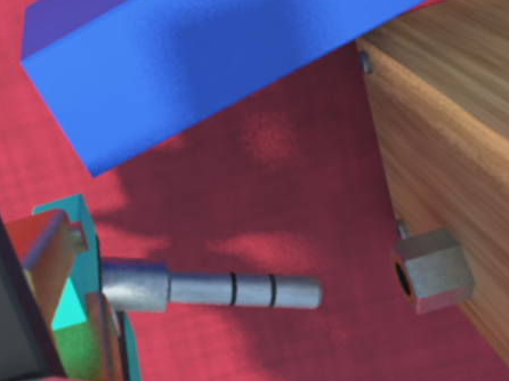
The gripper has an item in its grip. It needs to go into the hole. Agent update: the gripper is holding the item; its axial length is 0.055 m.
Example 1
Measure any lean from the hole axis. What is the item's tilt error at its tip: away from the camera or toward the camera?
The tip is off by 11.7° away from the camera.
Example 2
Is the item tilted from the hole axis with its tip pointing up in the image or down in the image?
Down
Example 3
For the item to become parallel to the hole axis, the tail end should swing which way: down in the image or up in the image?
Down
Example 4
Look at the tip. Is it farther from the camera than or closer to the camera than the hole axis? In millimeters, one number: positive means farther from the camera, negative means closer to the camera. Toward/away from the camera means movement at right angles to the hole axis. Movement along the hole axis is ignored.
-1.3
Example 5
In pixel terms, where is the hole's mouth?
[403, 279]
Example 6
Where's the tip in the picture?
[318, 292]
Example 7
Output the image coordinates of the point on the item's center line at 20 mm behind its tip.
[215, 288]
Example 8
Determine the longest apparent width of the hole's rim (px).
37
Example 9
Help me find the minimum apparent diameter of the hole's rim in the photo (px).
8
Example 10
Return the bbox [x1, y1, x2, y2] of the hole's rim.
[395, 261, 411, 296]
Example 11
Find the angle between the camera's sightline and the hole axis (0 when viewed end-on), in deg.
77.8
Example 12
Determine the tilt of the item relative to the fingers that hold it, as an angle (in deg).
90.0
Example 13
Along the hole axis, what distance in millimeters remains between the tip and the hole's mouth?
16.1 mm
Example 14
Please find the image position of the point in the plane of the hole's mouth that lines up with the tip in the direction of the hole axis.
[400, 267]
